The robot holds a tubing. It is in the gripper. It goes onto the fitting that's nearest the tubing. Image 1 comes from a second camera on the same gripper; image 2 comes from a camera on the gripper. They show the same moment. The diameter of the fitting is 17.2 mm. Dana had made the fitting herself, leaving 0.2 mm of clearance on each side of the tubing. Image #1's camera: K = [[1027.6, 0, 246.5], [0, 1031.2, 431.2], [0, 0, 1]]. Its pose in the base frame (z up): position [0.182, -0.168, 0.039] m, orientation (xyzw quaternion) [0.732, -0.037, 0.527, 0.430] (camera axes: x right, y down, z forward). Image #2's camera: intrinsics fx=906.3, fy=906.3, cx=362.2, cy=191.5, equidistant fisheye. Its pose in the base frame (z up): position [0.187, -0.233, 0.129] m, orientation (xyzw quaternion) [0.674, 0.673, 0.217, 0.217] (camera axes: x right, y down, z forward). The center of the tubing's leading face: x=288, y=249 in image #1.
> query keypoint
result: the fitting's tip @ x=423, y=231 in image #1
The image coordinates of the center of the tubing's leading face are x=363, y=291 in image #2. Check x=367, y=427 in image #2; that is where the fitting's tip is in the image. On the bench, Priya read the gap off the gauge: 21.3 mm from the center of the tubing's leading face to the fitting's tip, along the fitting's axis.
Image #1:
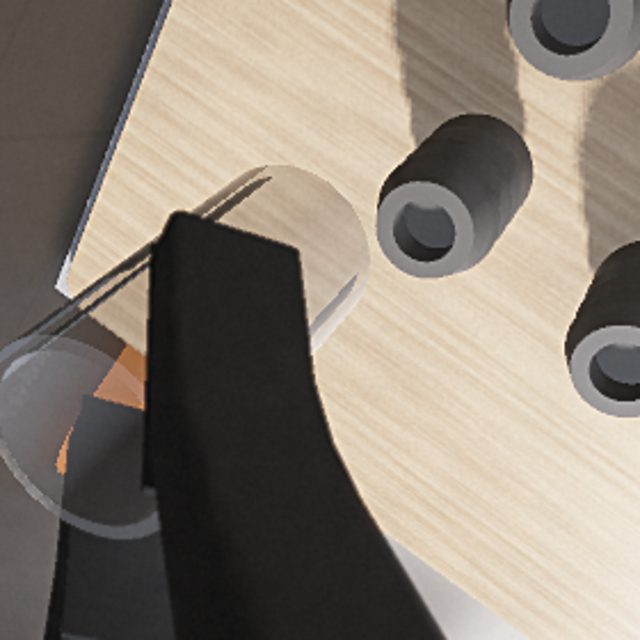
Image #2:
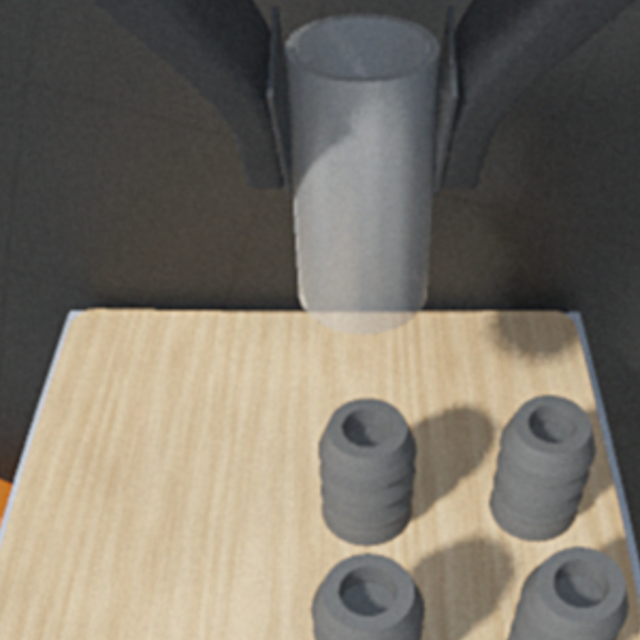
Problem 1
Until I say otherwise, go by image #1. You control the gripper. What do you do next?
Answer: Shift the tubing 10 mm to the right and 4 mm toward the bottom of the picture. Then push it straight on.

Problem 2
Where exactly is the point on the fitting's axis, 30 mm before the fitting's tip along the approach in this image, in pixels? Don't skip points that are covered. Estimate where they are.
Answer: x=337, y=331

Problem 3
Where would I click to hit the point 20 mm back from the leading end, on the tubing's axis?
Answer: x=209, y=323

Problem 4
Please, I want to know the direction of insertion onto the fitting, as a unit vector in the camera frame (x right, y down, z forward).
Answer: [0.44, -0.51, 0.74]

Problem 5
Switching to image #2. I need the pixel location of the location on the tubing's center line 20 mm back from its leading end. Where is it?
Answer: x=362, y=189

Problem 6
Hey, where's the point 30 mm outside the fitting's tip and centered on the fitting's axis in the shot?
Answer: x=367, y=296

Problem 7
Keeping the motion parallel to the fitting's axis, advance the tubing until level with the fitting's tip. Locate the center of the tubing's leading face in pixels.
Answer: x=363, y=380

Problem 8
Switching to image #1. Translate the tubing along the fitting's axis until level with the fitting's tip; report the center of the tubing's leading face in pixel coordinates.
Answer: x=355, y=188
